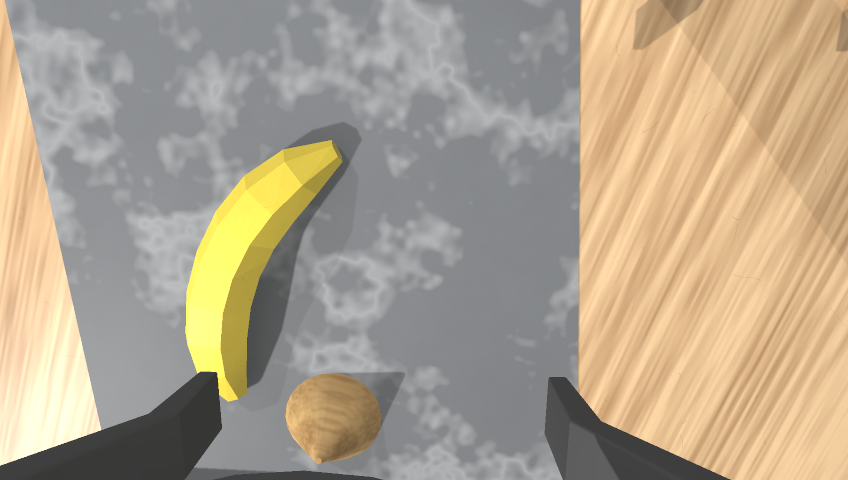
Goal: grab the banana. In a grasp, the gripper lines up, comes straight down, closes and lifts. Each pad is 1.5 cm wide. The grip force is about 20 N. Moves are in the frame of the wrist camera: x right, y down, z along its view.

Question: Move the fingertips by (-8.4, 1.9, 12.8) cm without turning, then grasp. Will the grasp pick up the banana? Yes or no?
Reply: Yes

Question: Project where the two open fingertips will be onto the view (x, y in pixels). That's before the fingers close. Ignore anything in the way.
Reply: (160, 352) and (310, 354)

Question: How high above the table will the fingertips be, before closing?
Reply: 0.3 cm
